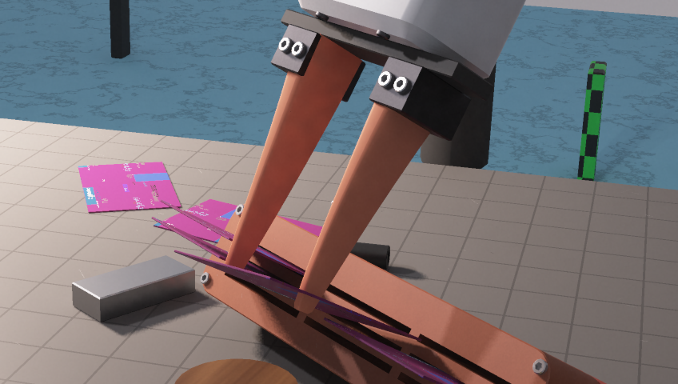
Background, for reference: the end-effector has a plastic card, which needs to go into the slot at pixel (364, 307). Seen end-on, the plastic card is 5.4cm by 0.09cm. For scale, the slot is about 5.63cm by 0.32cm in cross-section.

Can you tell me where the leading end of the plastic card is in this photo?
(371, 325)
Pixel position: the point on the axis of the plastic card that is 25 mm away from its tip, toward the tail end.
(331, 309)
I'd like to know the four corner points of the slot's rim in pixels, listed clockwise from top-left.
(324, 280), (411, 328), (407, 336), (321, 287)
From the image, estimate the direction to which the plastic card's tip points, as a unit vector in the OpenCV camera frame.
[0.64, 0.33, 0.69]
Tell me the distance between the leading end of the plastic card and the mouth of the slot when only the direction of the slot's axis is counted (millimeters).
2
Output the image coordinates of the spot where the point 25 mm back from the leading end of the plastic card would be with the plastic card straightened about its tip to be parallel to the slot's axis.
(331, 306)
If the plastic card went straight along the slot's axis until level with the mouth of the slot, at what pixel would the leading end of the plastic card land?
(375, 327)
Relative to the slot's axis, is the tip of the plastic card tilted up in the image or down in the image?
up
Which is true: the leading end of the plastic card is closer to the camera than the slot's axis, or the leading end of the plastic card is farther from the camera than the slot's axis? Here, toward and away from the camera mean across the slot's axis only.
closer
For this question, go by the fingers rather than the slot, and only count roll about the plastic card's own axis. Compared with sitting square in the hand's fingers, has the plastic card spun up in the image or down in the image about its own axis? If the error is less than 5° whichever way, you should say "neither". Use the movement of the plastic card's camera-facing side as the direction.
up
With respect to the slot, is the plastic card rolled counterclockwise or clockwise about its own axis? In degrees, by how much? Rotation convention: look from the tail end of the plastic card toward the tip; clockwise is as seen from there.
9° counterclockwise
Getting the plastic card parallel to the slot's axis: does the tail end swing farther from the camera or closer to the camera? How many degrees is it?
1° farther
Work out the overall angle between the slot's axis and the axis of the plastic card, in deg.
2
